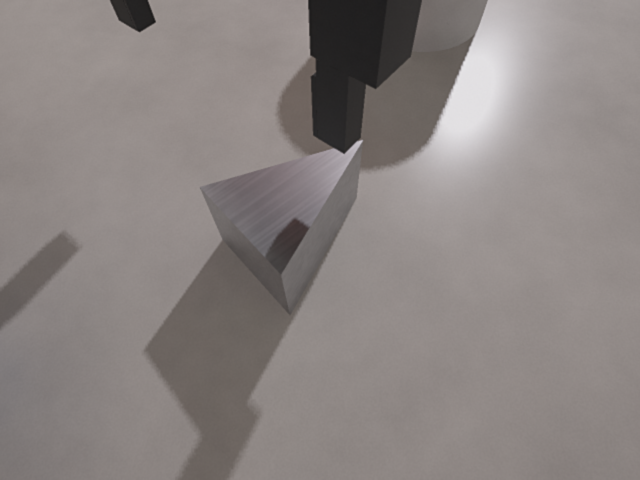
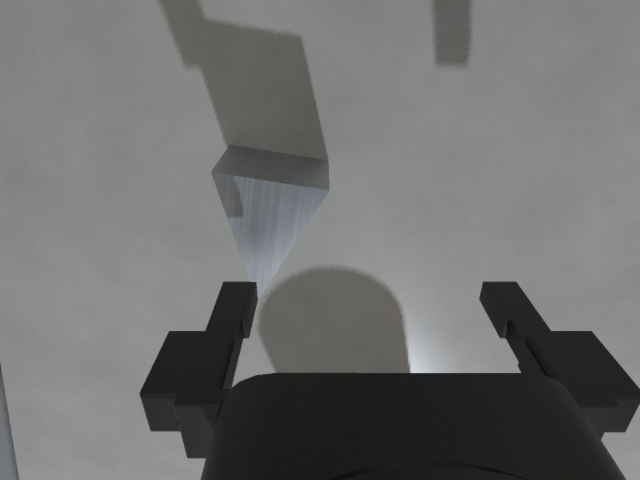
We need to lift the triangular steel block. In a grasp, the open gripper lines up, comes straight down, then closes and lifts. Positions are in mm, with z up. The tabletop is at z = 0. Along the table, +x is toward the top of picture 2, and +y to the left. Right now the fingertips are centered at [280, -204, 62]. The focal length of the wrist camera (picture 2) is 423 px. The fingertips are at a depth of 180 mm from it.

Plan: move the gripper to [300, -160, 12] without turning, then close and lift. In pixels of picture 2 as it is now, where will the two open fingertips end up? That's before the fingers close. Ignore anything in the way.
[182, 201] and [369, 201]

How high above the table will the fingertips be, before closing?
12 mm

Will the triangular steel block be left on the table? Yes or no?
No

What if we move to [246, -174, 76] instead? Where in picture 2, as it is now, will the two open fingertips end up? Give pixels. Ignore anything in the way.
[190, 373] and [408, 373]

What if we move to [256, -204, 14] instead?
[272, 276] and [443, 276]

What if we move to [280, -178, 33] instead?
[212, 255] and [407, 255]
